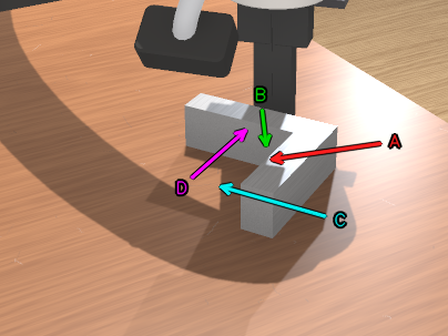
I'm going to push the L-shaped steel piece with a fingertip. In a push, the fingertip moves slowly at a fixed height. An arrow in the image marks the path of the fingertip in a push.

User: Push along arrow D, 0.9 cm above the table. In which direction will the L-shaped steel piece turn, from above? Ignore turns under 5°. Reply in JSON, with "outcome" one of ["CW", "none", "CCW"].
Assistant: {"outcome": "CW"}
